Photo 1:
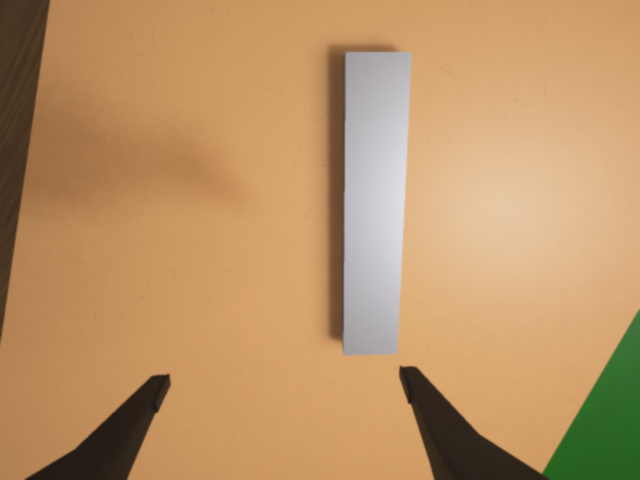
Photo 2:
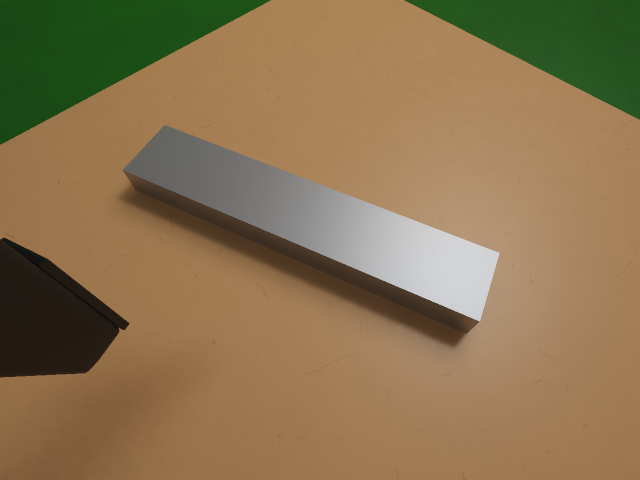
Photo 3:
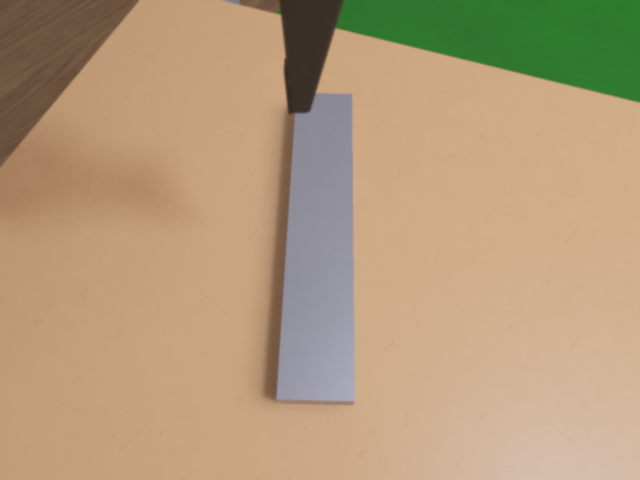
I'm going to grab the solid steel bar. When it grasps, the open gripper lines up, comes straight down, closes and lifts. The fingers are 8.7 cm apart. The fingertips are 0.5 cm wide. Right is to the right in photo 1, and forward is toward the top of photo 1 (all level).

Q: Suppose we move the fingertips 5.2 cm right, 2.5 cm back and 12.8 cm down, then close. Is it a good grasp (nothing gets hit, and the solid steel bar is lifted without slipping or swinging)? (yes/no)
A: no

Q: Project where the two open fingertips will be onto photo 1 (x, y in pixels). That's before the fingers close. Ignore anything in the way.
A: [306, 296] and [435, 292]

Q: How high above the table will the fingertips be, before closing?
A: 1.0 cm
